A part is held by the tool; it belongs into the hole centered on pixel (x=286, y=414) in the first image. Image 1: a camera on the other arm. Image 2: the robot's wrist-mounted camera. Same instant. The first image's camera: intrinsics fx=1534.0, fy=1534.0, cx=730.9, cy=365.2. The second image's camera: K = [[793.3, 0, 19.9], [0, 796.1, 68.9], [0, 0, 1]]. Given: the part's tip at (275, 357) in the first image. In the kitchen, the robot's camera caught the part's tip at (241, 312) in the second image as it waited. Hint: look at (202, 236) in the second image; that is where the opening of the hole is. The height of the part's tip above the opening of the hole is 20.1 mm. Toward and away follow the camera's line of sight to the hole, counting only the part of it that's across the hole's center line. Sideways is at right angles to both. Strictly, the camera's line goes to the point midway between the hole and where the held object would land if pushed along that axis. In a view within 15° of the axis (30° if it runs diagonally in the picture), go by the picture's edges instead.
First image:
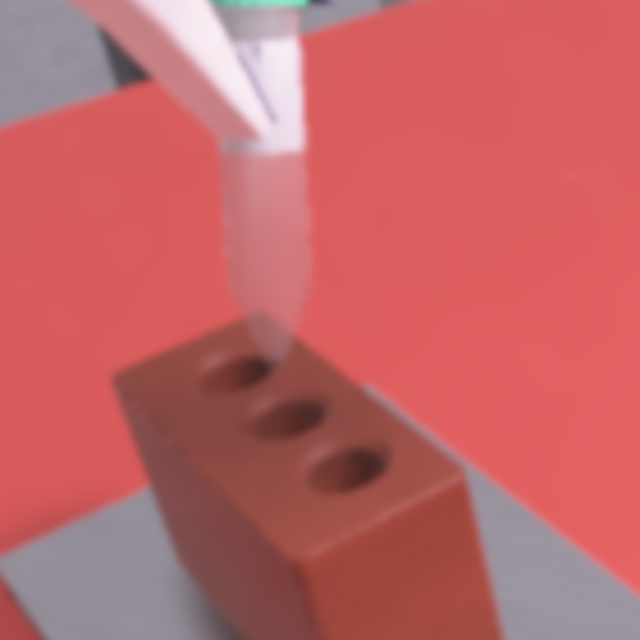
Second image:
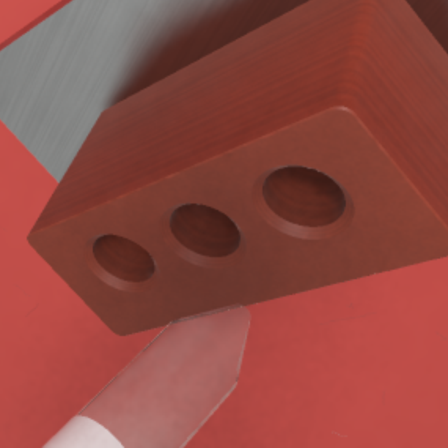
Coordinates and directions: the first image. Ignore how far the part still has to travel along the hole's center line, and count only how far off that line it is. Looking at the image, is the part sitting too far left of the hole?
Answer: No
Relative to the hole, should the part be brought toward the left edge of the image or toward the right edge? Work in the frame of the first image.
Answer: It should be brought toward the left edge.
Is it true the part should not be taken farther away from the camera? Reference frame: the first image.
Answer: No
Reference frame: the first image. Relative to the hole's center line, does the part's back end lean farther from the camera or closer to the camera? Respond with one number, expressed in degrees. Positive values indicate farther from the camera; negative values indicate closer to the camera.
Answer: +16
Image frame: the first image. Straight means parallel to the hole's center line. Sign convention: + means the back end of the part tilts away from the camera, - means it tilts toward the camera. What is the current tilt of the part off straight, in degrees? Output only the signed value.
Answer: +16
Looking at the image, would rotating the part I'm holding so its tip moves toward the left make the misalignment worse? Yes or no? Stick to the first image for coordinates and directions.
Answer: Yes
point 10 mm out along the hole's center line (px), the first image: (273, 370)
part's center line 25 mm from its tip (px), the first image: (266, 215)
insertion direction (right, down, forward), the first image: [0.09, 0.84, 0.54]
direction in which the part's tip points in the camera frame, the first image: [-0.01, 0.97, 0.24]
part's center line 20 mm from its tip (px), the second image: (172, 386)
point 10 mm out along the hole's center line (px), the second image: (188, 273)
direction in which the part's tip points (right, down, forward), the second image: [0.71, -0.39, 0.59]
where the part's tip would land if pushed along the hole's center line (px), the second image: (266, 229)
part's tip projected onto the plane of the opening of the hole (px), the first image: (303, 449)
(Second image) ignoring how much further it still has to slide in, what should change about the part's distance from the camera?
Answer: make it farther
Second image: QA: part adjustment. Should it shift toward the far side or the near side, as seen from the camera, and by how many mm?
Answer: Far side, 8.2 mm
